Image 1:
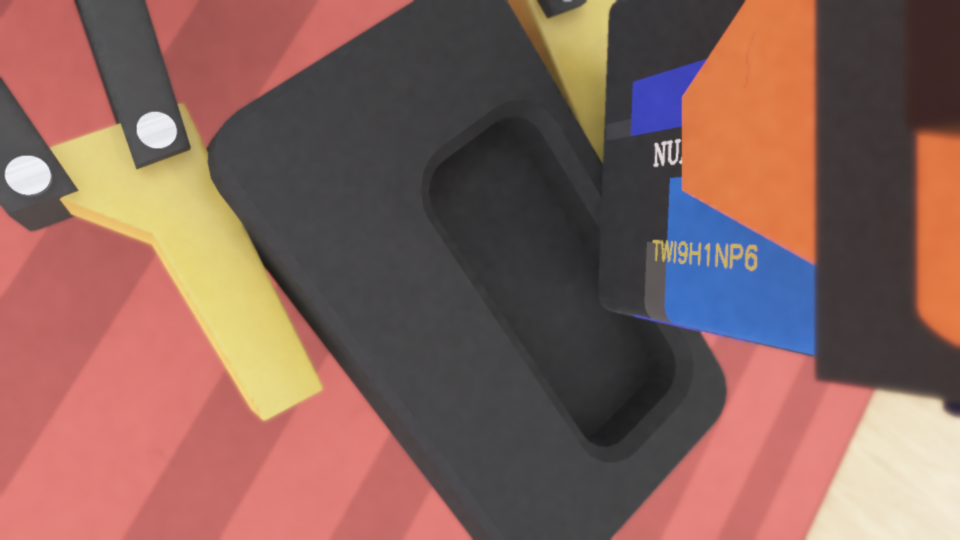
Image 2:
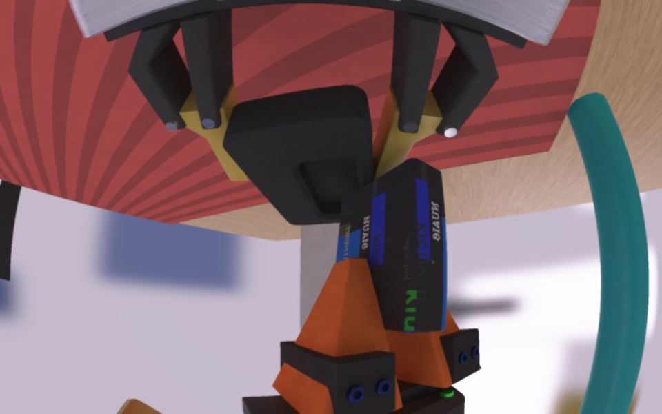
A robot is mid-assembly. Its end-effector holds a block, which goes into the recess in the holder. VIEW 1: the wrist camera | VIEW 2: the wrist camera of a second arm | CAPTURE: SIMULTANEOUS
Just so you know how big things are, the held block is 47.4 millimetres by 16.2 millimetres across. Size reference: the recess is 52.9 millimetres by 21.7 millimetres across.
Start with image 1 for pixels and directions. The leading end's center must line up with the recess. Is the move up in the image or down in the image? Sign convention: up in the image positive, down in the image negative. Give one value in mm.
-18.4
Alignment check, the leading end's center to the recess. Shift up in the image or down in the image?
Down
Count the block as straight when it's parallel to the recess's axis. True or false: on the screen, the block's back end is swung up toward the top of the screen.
False
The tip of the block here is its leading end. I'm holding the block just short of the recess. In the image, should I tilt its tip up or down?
Down
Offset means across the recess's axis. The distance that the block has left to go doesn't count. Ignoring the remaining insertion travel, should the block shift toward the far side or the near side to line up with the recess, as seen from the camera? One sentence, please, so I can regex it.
It should shift toward the near side.
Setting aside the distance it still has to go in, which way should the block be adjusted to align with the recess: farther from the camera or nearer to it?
Nearer
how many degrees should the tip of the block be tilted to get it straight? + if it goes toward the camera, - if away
+6.2°
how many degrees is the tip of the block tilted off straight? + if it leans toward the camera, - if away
-6.2°
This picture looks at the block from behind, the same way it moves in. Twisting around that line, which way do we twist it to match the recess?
Counterclockwise.
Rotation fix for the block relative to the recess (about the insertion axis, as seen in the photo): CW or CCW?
CCW
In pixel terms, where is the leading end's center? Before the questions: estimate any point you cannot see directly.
(647, 158)
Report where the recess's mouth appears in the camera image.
(570, 287)
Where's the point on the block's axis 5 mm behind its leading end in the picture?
(665, 156)
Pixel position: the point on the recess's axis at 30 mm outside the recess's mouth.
(715, 292)
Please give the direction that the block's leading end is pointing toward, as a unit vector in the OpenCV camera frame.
[-0.35, -0.07, 0.93]
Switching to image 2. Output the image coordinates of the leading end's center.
(386, 188)
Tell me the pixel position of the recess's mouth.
(334, 195)
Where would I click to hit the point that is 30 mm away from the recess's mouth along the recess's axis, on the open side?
(336, 263)
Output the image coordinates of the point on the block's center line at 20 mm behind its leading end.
(384, 236)
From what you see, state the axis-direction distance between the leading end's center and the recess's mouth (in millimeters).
2.6
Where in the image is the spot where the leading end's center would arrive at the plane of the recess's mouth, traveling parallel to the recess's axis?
(385, 182)
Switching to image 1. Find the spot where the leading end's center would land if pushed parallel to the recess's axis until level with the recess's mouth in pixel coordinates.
(636, 161)
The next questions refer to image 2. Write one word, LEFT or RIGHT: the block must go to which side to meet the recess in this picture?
LEFT
